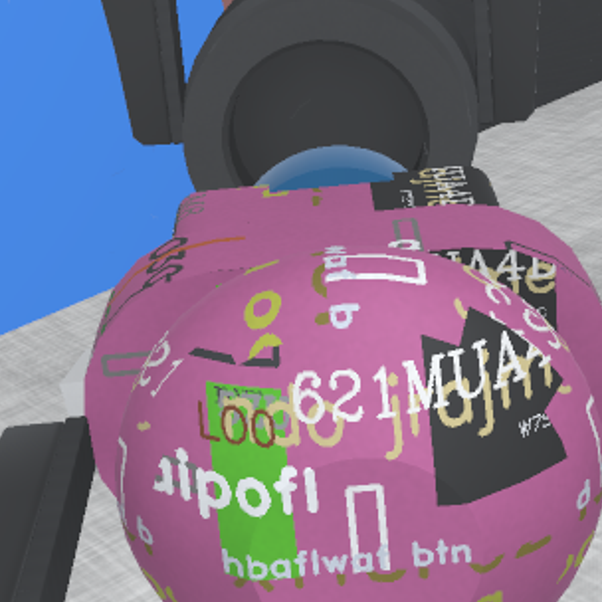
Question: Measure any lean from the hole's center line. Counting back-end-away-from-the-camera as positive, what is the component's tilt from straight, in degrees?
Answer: -2 degrees
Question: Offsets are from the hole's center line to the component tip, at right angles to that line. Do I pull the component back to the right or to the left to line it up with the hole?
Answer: left
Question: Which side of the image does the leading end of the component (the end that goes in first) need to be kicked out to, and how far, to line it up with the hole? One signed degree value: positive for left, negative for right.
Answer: -6°
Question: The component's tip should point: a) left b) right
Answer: b
